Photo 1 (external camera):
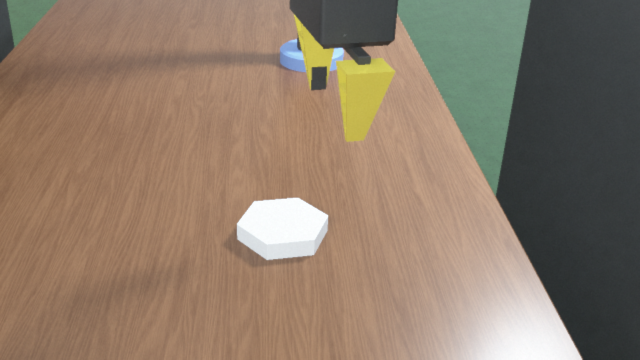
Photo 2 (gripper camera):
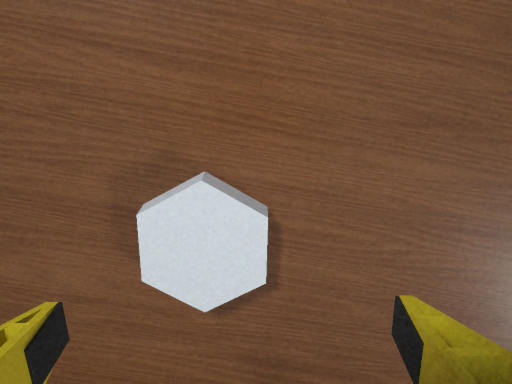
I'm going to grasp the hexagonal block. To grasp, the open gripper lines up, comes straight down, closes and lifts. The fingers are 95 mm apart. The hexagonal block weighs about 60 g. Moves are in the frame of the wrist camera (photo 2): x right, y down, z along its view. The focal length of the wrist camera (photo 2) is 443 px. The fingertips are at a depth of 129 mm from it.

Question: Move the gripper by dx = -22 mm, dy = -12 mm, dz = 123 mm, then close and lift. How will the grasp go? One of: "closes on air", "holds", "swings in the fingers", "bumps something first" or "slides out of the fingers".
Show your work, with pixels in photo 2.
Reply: Open fingertips: [119, 236] and [286, 233]
Their height above the table: 5 mm
Way in: clear.
The fingers overlap it by 10 mm from their tips.
Width at the pads: 70 mm
Once gripped, the pads press on it head-on.
Weight: about 60 g
Center of mass: [204, 243], 4 mm horizontally from the middle of where it's gripped
The pads can hold that.
Answer: holds
